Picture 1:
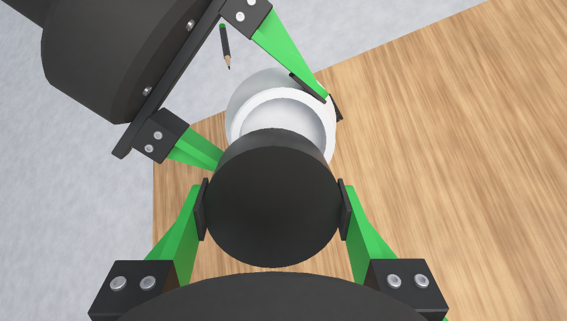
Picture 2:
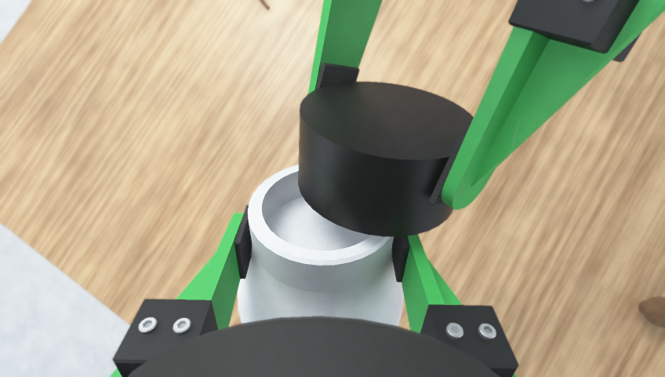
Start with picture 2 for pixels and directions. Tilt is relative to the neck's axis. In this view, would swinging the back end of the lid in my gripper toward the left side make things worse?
No
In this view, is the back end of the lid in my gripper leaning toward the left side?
No
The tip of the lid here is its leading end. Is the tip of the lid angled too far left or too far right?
Too far left
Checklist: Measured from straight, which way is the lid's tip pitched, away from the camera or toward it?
The tip is pitched 3° toward the camera.
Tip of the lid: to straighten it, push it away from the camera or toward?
Away
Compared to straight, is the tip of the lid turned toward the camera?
Yes
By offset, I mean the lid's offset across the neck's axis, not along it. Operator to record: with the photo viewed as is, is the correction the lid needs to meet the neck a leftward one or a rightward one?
Leftward
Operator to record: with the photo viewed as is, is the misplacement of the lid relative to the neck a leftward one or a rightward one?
Rightward
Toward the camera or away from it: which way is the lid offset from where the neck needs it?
Away
